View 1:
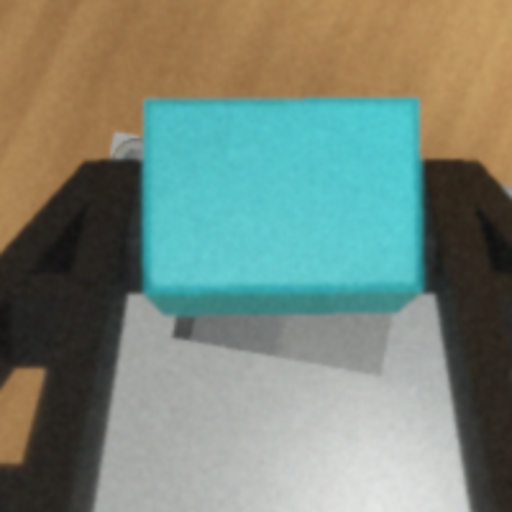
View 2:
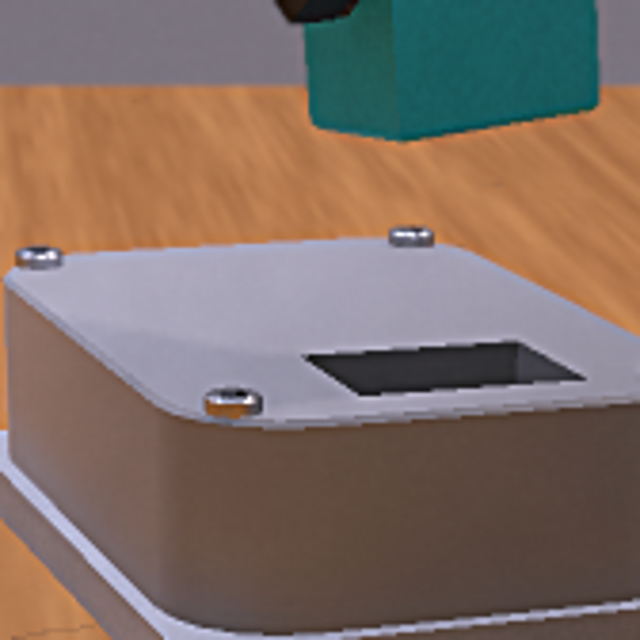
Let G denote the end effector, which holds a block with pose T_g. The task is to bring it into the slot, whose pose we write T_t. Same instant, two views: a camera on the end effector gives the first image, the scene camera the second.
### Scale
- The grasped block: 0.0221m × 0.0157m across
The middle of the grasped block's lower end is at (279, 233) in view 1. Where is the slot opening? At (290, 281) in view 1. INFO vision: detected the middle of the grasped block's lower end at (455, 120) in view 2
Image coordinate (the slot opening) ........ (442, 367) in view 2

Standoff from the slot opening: 23.6 mm
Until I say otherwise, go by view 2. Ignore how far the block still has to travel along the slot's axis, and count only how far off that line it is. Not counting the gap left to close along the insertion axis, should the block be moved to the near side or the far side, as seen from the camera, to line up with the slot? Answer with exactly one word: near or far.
far
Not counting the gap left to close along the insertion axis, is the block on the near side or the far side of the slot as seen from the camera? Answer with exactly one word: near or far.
near
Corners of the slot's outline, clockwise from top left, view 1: (201, 189), (407, 225), (381, 376), (171, 337)
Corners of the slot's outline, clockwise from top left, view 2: (299, 355), (517, 340), (588, 379), (361, 396)
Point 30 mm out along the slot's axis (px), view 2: (452, 47)
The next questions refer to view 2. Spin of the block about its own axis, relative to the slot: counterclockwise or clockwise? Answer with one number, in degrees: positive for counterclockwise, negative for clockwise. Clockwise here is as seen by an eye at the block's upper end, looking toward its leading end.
11
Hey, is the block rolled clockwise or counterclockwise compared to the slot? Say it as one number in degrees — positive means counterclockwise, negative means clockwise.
11
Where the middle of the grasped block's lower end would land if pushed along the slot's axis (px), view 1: (292, 271)
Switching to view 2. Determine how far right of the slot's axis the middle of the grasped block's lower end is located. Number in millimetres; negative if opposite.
0.5
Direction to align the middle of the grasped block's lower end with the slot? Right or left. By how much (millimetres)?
Left, 0.5 mm
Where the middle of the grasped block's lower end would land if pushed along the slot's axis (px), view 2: (447, 370)
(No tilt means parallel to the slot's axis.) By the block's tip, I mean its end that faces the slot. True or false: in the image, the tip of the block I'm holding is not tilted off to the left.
True
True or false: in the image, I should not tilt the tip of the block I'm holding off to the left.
False
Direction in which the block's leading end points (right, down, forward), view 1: [-0.01, 0.15, 0.99]
